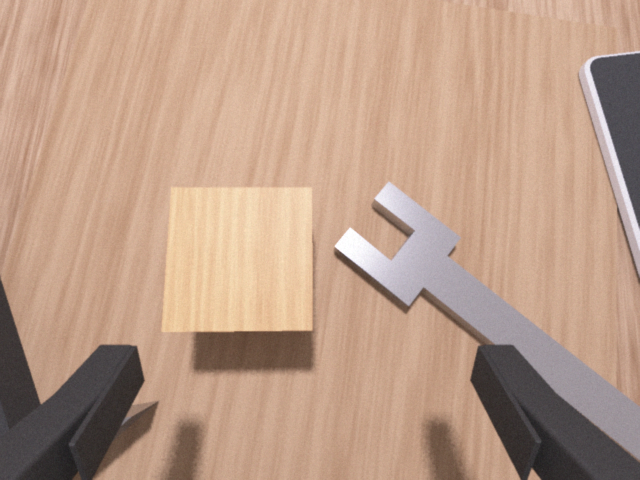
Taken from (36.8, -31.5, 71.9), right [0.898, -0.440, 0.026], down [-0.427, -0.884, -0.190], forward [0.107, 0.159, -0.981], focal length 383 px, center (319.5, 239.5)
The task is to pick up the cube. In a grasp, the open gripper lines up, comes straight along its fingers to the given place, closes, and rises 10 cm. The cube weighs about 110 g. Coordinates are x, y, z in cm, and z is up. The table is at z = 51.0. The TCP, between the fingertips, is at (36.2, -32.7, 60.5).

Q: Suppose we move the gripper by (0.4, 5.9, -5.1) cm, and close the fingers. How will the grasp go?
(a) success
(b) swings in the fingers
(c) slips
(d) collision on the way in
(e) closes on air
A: a
